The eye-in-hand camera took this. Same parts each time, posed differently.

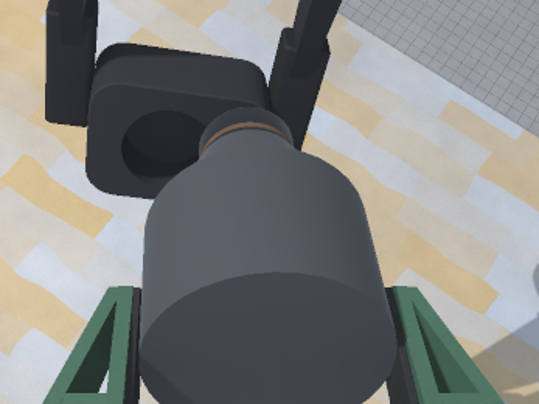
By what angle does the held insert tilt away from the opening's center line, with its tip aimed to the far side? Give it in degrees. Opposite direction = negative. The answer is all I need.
0
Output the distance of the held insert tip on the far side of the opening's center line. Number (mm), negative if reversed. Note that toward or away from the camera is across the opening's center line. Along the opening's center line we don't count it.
-2
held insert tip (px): (245, 145)
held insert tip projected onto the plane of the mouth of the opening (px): (245, 142)

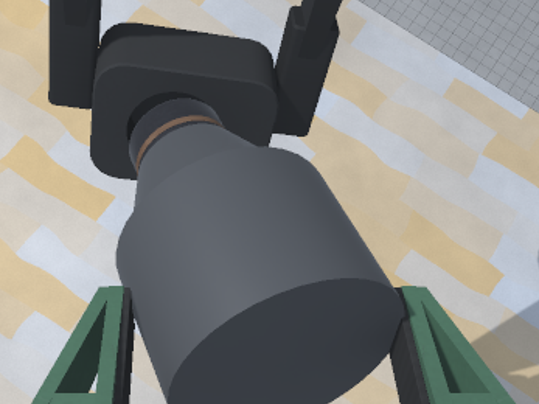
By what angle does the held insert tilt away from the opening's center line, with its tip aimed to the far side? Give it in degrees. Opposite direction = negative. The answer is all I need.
-3
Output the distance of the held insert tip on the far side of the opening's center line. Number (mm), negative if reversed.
-2
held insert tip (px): (174, 137)
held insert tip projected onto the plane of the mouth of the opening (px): (174, 125)
